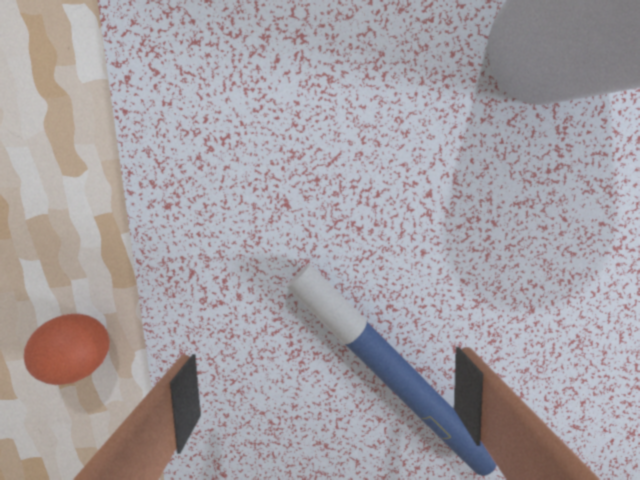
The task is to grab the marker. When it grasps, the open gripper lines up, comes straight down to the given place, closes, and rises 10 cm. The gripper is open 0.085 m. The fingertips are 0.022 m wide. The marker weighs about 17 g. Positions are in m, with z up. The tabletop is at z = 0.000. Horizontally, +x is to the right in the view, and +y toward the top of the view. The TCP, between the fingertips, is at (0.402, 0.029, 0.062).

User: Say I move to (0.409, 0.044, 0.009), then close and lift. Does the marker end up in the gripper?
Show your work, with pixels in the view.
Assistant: Open fingertips: (253, 293) and (427, 288)
Their height above the table: 0.009 m
Way in: clear.
The fingers overlap it by 0.008 m from their tips.
Width at the pads: 0.032 m
Once gripped, the pads press on it about 5° from head-on.
Weight: about 17 g
Center of mass: (394, 371), 0.057 m horizontally from the middle of where it's gripped
The pads can hold that.
Answer: Yes.
